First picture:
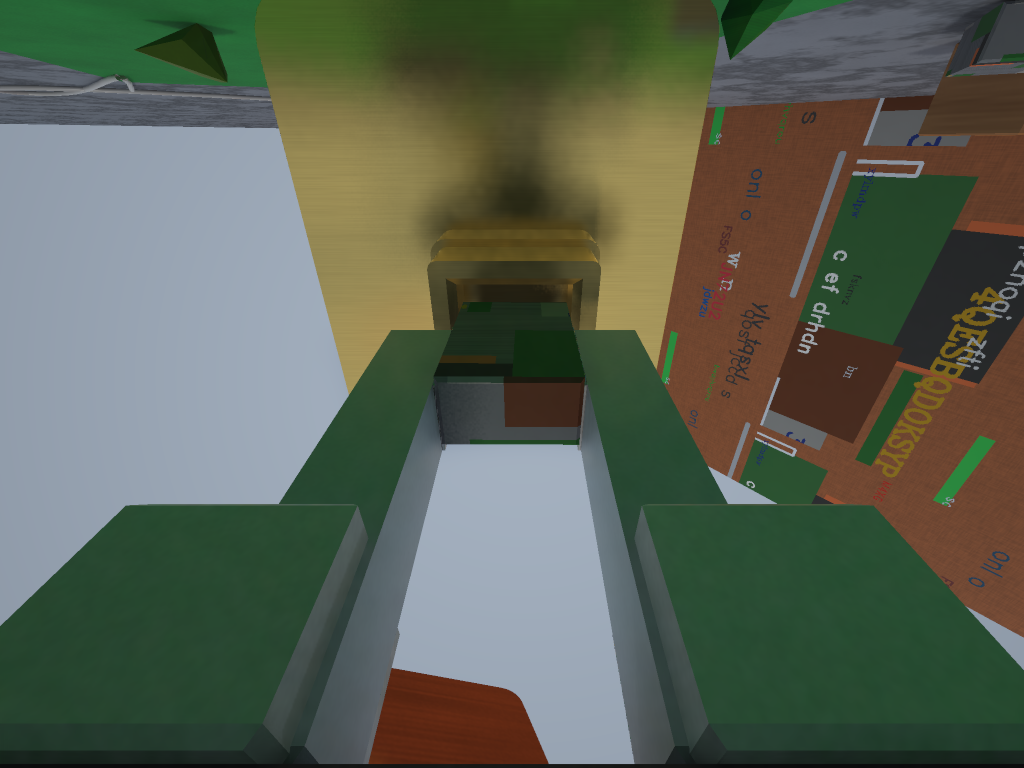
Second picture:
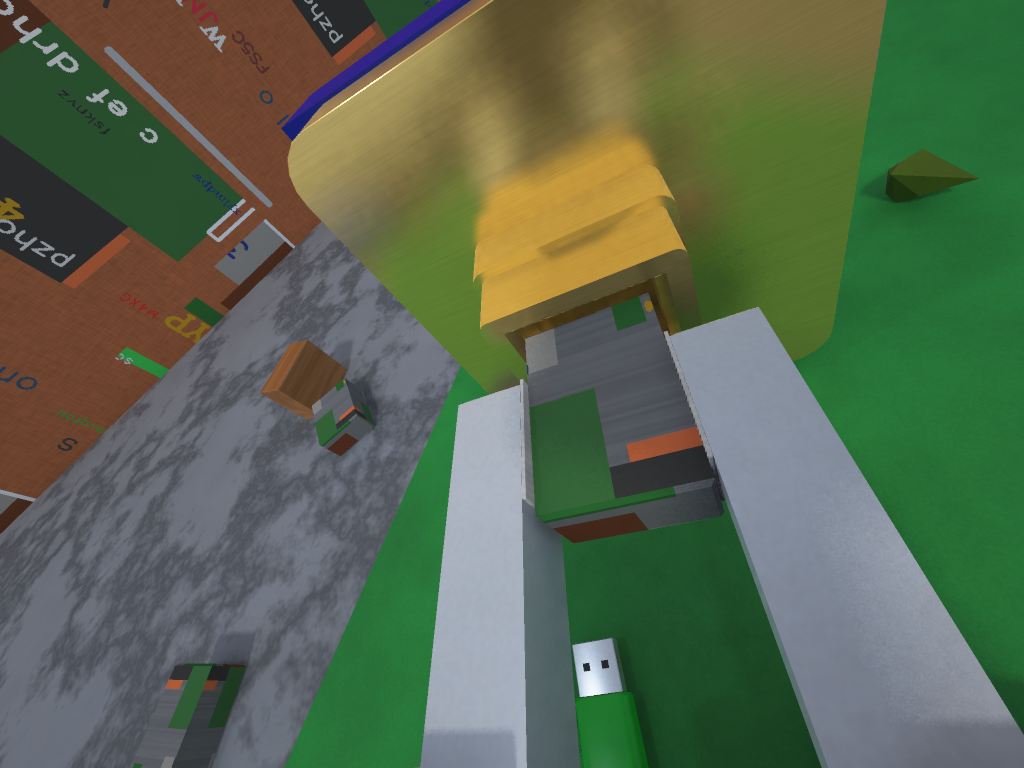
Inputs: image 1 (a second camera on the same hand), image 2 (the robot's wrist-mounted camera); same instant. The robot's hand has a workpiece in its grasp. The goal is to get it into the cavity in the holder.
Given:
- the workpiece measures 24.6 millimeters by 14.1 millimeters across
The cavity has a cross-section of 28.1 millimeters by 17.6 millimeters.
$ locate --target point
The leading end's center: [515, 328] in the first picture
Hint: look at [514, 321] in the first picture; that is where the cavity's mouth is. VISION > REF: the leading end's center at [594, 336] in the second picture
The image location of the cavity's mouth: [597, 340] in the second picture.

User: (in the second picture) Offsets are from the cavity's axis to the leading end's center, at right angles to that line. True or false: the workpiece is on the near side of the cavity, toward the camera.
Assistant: True
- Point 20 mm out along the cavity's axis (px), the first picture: [512, 359]
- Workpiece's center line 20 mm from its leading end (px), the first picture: [512, 366]
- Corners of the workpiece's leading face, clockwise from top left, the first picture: [466, 303], [563, 303], [560, 351], [470, 350]
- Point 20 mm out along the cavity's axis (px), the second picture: [614, 423]
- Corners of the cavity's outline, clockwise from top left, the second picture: [517, 336], [656, 285], [674, 344], [551, 383]
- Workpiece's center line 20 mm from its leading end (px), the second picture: [612, 420]
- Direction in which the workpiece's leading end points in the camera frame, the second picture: [-0.04, -0.78, 0.63]
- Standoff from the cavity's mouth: 0.2 mm
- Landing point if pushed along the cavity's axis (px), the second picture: [594, 335]
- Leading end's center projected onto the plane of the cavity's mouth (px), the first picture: [515, 327]
